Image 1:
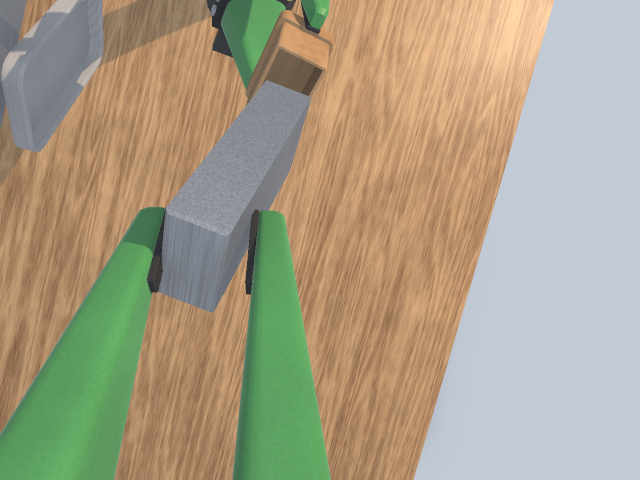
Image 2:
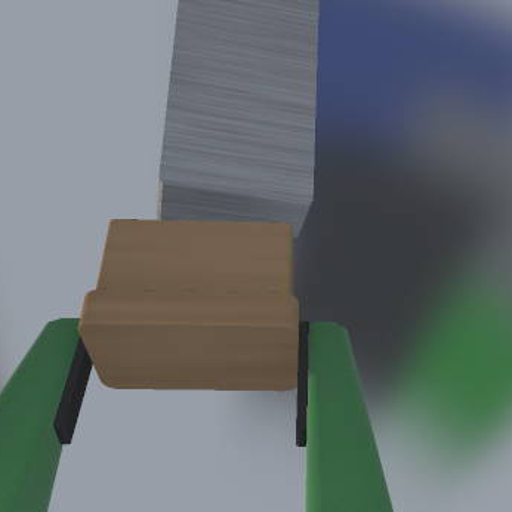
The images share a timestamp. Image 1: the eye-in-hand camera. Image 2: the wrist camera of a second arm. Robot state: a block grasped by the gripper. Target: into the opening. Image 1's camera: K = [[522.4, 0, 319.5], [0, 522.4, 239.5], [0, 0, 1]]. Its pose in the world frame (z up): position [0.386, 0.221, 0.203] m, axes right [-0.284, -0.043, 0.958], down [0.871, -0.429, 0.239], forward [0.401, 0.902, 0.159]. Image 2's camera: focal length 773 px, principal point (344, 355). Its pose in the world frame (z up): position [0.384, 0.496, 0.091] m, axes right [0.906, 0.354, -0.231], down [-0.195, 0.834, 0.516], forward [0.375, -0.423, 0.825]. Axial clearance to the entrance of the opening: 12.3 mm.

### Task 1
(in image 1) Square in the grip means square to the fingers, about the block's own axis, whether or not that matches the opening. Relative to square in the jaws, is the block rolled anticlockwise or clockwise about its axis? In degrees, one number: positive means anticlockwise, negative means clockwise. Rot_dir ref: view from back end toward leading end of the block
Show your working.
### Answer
Across its leading end, its midline runs from (260, 119) to (298, 133)
Square in the fingers, that would run from (260, 122) to (299, 129)
So it's rolled about 13° clockwise
=> -13

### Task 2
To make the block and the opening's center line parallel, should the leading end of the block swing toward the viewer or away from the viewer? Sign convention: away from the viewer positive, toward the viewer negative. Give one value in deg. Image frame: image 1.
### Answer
-2

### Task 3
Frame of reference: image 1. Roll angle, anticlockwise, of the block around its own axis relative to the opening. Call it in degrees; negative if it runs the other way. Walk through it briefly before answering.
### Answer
Across its leading end, its midline runs from (260, 119) to (298, 133)
Matched to the opening, that would run from (262, 115) to (297, 137)
So it's rolled about 12° anticlockwise
=> 12

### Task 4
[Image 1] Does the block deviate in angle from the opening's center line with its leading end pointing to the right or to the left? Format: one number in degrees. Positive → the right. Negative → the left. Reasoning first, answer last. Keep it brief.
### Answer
Leading end at (279, 126)
50 mm back along its center line: (223, 214)
If it were straight, that would be at (259, 229)
The difference has a component of 38.2 px to the left
At about 3.75 px/mm, that's 38.2 / 3.75 = 10.2 mm
Its back end leans asin(10.2 / 50) = 12° that way, so its leading end points to the right
=> 12

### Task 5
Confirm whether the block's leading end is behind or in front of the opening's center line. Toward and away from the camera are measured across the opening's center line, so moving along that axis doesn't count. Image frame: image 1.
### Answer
behind

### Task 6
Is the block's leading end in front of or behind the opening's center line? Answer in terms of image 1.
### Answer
behind
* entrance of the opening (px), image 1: (282, 95)
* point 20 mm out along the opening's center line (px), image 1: (276, 127)
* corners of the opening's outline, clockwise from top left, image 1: (279, 48), (323, 70), (285, 137), (245, 118)
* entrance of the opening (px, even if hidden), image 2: (206, 252)
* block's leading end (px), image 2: (232, 212)
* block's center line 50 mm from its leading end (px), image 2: (246, 17)
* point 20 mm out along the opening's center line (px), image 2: (214, 176)
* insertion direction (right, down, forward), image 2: [0.01, 0.85, -0.53]
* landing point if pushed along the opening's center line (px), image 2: (228, 260)
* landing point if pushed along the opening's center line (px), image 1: (283, 107)

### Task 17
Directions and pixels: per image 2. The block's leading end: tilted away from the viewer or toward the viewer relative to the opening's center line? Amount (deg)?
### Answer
away, 12°

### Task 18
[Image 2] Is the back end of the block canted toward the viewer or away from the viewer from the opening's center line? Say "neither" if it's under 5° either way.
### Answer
toward
